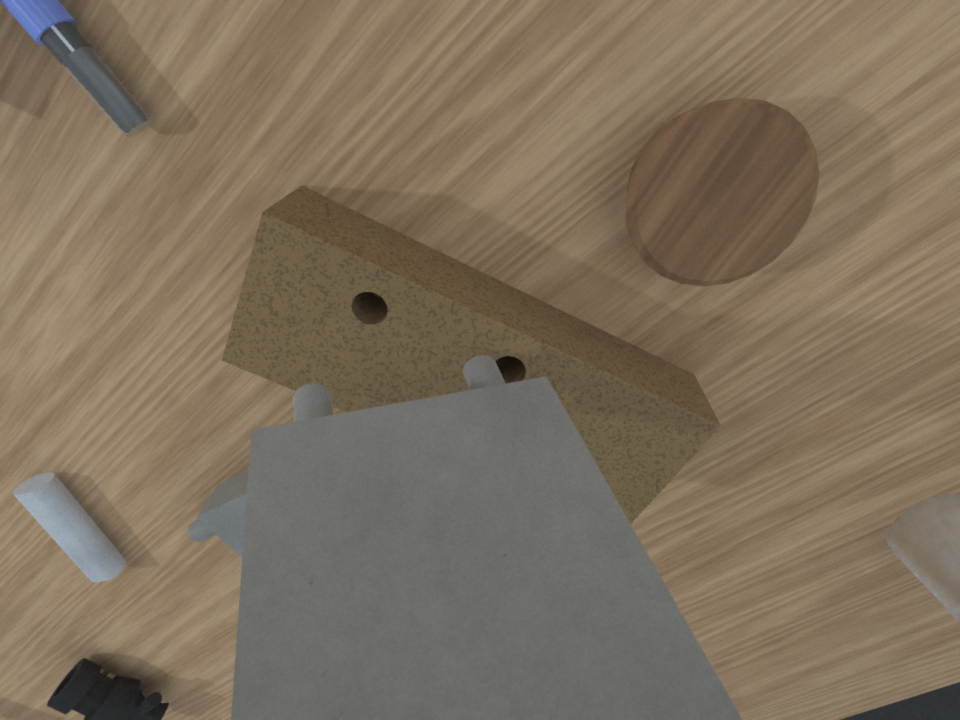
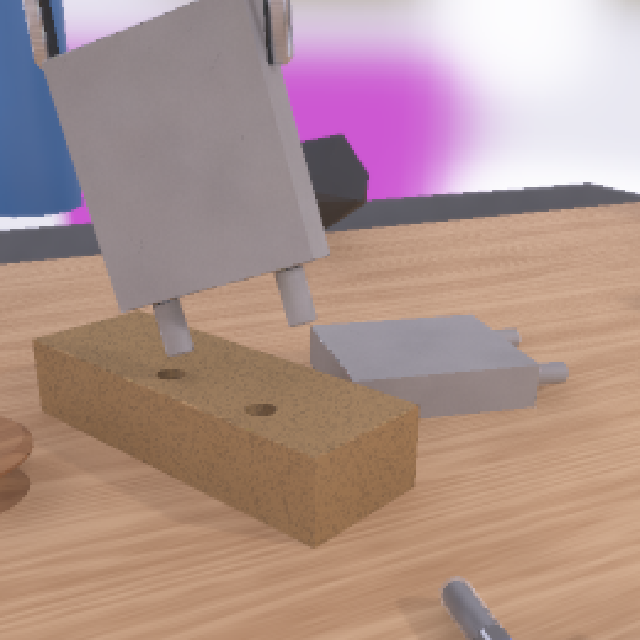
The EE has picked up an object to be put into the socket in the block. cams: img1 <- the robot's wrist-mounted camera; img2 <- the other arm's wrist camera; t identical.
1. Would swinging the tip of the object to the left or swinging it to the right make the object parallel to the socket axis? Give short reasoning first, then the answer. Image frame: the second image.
Tip at (240, 339)
50 mm back along its center line: (189, 162)
If it were straight, that would be at (235, 157)
The difference has a component of 47.1 px to the left
At about 3.79 px/mm, that's 47.1 / 3.79 = 12.4 mm
Its tail end leans asin(12.4 / 50) = 14° that way, so its tip points to the right
Final answer: left

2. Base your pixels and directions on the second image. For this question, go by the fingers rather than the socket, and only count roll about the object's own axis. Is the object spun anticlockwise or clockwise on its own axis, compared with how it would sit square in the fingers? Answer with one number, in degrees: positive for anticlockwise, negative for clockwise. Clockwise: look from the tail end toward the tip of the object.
-1

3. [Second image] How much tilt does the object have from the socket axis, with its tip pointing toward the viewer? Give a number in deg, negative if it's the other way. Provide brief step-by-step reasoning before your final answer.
If it were straight, the object would be seen about 71° from end-on
It's seen about 85° from end-on
Its tail end leans 85 - 71 = 14° away from the viewer, so its tip points toward the viewer
Final answer: 14

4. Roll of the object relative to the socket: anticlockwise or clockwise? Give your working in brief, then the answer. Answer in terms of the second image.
Across its tip, its midline runs from (169, 356) to (316, 320)
Matched to the socket, that would run from (191, 348) to (296, 329)
So it's rolled about 26° anticlockwise
Final answer: anticlockwise
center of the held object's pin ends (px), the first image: (398, 381)
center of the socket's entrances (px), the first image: (440, 340)
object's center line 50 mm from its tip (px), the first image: (445, 575)
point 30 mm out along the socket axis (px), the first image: (422, 409)
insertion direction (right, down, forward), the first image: [0.06, -0.51, 0.86]
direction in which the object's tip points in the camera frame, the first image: [-0.27, -0.60, 0.75]
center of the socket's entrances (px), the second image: (213, 391)
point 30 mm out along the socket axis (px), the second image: (209, 291)
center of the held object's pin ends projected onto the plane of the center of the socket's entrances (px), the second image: (242, 391)
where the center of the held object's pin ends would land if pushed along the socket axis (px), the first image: (410, 347)
